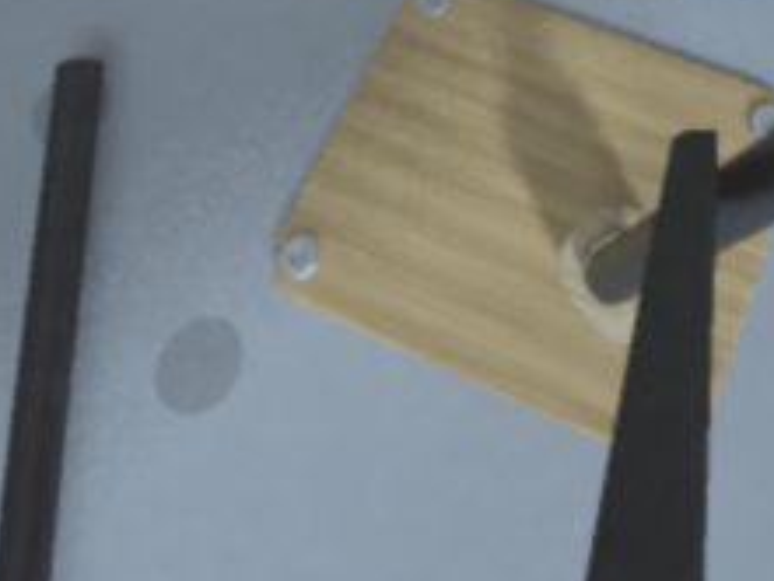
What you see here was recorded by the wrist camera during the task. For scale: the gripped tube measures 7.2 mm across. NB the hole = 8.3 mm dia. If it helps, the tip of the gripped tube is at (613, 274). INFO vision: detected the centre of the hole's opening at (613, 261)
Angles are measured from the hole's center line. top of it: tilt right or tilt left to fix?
left

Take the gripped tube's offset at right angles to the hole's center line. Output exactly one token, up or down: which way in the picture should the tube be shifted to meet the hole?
up
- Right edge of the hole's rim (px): (644, 261)
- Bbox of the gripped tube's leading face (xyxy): [585, 243, 639, 305]
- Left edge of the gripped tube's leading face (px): (585, 273)
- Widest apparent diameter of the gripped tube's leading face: 62 px
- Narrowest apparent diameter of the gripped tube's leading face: 54 px
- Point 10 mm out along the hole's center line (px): (604, 246)

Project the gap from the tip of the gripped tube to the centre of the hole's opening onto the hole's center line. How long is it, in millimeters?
Can't tell exactly from nearly end-on: roughly 0 to 18 mm. A side view would help.
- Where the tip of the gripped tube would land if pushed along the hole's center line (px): (615, 278)
